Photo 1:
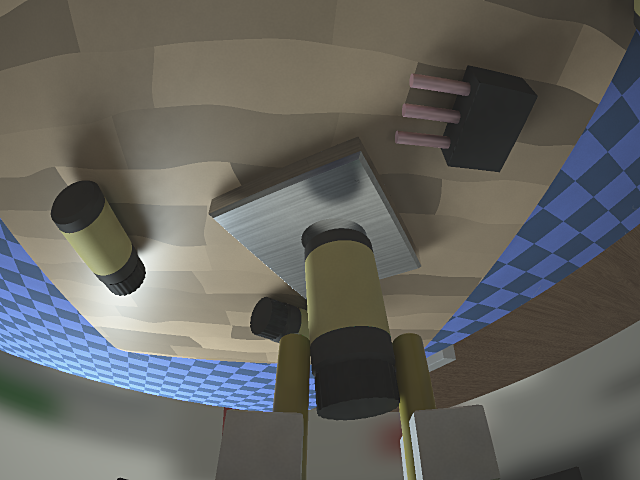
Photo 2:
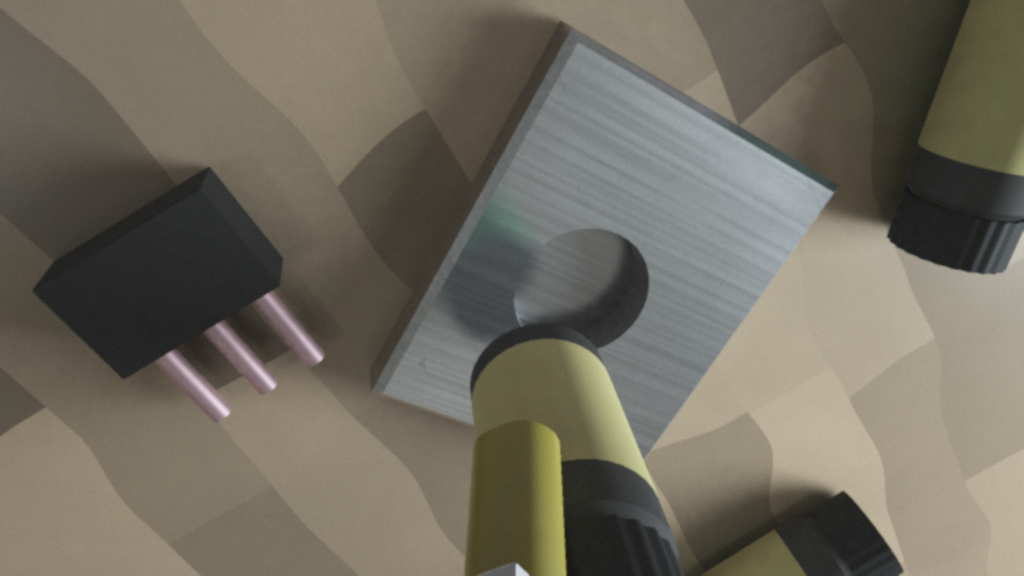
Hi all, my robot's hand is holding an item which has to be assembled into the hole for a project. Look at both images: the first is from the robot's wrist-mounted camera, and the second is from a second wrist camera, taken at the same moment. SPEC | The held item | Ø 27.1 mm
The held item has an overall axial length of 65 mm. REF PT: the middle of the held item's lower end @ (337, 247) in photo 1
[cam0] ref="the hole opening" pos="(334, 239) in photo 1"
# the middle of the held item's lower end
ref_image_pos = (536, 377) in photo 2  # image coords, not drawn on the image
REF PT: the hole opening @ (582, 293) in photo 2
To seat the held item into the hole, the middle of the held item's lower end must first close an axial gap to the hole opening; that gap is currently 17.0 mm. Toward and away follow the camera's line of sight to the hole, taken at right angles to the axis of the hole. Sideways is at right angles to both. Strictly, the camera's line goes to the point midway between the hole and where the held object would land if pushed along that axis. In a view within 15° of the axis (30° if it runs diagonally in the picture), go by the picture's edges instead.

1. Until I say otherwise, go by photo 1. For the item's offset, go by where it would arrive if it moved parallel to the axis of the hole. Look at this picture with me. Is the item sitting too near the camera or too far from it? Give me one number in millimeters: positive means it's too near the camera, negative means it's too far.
+16.8 mm
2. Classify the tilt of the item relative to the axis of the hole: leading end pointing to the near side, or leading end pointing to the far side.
far side
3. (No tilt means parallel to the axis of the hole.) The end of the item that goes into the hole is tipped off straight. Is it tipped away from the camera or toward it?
away
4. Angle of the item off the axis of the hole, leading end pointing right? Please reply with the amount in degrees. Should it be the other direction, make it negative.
-3.4
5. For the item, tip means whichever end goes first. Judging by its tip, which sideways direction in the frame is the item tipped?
Left
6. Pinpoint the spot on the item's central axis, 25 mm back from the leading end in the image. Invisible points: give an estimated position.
(345, 300)
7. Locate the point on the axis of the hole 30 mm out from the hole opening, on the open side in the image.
(337, 296)
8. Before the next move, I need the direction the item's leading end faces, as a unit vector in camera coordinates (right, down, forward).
[-0.07, -0.75, 0.66]
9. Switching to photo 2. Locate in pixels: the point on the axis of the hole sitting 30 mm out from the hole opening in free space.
(628, 366)
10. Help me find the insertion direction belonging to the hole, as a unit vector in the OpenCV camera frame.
[-0.20, -0.44, 0.87]
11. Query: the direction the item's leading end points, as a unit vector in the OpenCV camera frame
[-0.11, -0.44, 0.89]
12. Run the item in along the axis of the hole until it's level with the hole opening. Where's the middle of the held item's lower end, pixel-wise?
(518, 335)
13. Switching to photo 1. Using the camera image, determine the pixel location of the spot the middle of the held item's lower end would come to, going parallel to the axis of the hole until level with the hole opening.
(335, 215)
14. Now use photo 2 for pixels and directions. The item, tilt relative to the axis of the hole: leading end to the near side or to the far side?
far side
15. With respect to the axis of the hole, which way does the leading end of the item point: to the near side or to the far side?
far side
